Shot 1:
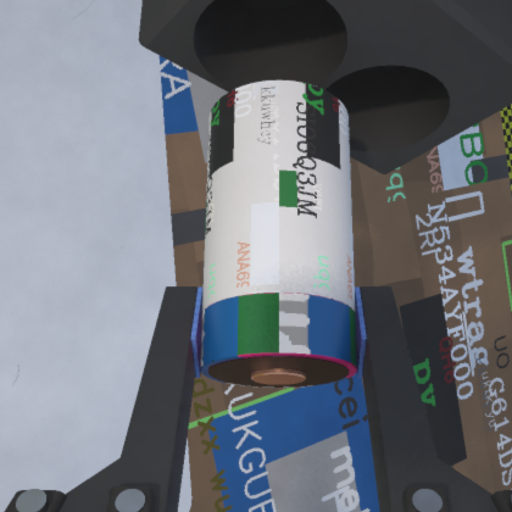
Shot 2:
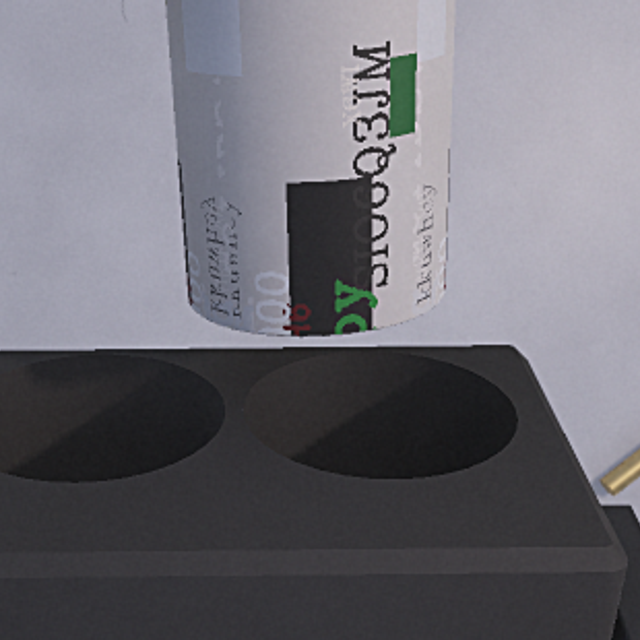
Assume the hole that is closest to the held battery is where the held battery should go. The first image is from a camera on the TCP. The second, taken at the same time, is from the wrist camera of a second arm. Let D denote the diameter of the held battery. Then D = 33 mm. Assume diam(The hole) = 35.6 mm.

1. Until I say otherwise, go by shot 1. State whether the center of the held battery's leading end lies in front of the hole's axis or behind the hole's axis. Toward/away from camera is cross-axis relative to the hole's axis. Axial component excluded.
behind
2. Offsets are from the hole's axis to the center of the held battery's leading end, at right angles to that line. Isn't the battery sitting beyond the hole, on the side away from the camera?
Yes
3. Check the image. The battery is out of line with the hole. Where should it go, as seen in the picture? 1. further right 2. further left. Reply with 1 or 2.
2
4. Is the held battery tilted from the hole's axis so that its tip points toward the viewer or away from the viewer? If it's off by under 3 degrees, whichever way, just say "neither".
toward
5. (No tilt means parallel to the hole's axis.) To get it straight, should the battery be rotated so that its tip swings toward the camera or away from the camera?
Away from the camera
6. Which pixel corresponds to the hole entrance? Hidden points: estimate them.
[270, 45]
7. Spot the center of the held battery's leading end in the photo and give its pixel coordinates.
[278, 121]
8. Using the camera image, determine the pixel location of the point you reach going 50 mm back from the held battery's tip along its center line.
[278, 323]
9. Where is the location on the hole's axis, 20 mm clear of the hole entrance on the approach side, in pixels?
[270, 116]
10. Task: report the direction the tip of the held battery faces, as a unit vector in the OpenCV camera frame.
[0.00, -0.95, 0.31]
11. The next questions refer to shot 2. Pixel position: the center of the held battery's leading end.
[315, 292]
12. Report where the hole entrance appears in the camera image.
[378, 409]
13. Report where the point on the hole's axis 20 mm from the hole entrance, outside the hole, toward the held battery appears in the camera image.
[388, 262]
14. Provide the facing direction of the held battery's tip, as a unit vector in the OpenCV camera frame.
[0.06, 0.87, 0.49]
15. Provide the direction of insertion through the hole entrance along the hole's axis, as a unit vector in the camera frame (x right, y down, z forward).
[0.01, 0.84, 0.55]
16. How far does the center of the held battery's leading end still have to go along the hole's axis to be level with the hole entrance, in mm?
13 mm
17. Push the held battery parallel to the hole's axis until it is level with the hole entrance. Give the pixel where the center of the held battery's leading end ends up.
[312, 386]
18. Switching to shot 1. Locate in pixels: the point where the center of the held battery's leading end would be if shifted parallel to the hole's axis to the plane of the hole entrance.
[278, 76]
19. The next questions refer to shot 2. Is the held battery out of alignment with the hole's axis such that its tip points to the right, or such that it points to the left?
right
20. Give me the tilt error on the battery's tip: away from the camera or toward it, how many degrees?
Toward the camera, 3.1°
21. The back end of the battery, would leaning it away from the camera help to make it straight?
No
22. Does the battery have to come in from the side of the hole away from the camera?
Yes
